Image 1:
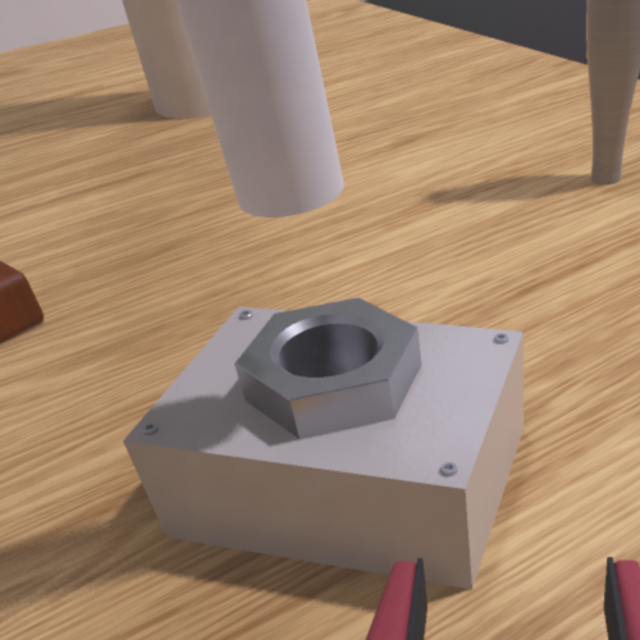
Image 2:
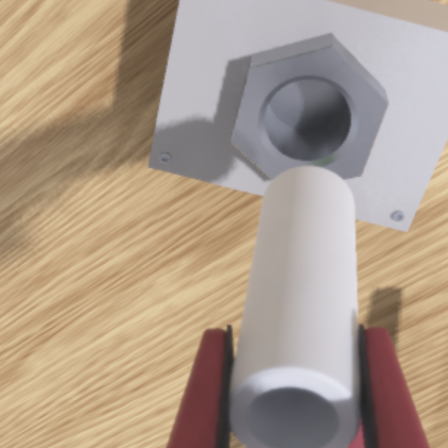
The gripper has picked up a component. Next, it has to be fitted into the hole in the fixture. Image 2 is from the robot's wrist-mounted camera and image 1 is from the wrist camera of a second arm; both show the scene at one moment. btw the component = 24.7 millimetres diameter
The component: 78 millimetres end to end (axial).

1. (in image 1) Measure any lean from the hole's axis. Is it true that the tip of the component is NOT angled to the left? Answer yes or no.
yes

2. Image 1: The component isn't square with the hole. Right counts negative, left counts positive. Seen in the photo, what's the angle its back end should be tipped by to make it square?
-3°

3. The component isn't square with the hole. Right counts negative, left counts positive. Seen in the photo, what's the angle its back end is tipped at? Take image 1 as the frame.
3°

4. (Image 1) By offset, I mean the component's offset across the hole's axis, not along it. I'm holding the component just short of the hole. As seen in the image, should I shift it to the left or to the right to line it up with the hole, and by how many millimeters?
To the right, 1.3 mm

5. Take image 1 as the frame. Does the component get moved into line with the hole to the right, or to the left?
right

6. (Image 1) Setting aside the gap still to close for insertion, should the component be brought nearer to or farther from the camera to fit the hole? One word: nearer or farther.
farther

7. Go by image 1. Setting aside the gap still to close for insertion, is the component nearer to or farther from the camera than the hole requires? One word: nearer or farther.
nearer
